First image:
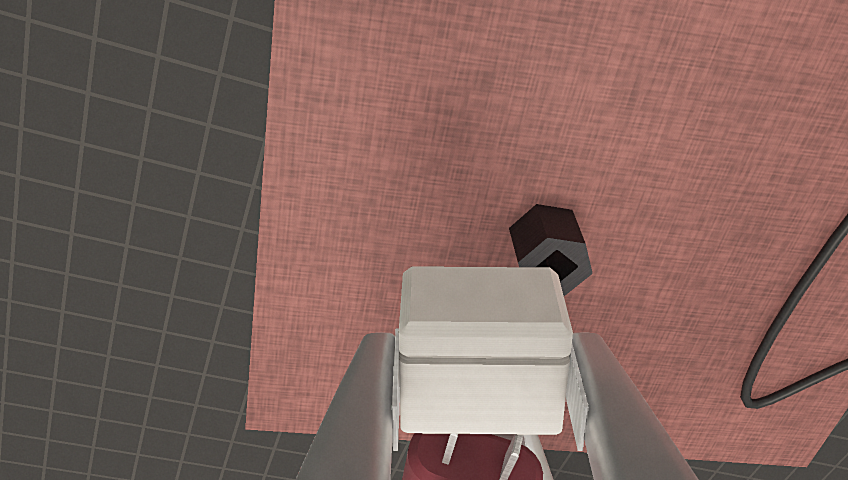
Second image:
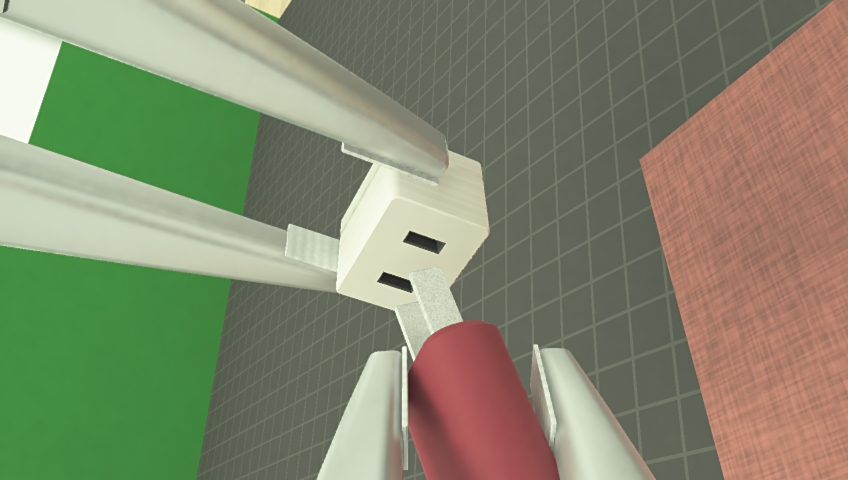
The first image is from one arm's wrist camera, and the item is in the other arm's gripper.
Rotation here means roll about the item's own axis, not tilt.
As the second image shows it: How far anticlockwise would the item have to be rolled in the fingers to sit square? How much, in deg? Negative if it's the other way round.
14
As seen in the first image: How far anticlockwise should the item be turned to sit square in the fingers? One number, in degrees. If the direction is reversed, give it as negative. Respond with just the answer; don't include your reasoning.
-14
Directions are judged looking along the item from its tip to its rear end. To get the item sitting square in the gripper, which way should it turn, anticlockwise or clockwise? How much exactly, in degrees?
clockwise, 14 degrees
